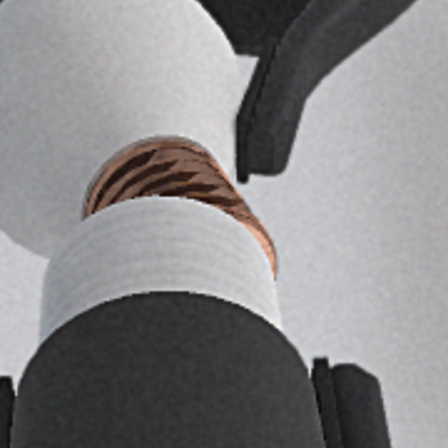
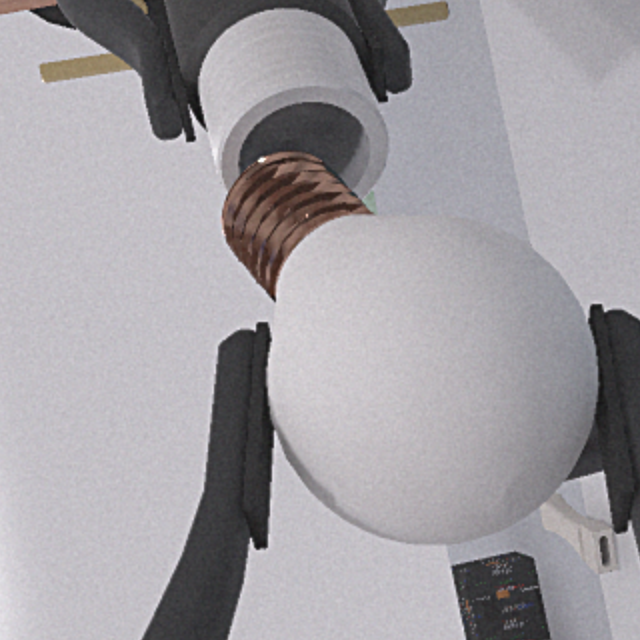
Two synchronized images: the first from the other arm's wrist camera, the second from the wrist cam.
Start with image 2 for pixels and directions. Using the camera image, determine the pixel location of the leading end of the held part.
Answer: (277, 204)
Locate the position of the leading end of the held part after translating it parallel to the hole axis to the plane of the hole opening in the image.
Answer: (270, 180)
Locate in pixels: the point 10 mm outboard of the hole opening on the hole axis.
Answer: (323, 217)
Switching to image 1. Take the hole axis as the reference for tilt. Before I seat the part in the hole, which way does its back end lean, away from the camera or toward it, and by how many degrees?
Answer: Toward the camera, by 3 degrees.
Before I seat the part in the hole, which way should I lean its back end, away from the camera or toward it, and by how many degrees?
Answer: Away from the camera, by 3 degrees.
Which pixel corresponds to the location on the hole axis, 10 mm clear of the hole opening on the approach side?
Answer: (153, 235)
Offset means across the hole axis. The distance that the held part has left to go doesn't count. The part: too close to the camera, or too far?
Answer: Too far
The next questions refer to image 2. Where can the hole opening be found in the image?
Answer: (304, 159)
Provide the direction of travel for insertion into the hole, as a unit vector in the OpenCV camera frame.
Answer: [-0.23, -0.73, 0.64]
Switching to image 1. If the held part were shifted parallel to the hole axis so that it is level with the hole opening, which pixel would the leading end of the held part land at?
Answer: (208, 312)
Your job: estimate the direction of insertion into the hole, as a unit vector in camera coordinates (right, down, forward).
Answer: [-0.02, 0.64, -0.77]
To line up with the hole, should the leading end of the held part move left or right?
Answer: Left
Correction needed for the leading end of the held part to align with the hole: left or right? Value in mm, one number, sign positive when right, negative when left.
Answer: -4.1
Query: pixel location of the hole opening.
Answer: (157, 297)
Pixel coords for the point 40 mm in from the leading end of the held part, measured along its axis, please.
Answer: (76, 84)
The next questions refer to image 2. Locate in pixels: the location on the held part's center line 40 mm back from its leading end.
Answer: (483, 438)
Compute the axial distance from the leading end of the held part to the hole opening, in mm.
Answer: 4.3 mm
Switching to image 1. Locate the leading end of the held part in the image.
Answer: (205, 284)
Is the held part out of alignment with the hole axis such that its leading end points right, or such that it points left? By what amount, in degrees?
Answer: Right, 17°
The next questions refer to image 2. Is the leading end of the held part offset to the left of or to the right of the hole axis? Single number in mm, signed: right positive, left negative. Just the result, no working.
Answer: -4.3
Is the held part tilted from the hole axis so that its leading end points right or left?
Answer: Left
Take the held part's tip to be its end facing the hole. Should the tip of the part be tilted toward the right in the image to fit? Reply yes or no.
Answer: yes
